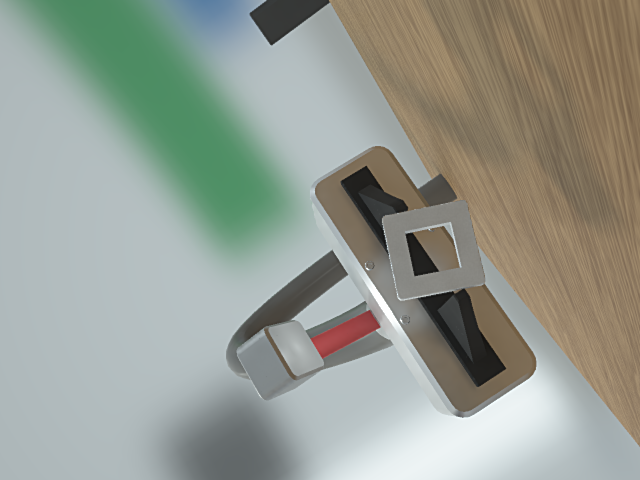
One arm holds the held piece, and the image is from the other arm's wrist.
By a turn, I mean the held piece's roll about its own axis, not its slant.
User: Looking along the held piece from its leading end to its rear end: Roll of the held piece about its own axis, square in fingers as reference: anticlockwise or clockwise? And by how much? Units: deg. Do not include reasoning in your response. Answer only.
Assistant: Clockwise, 21.8°
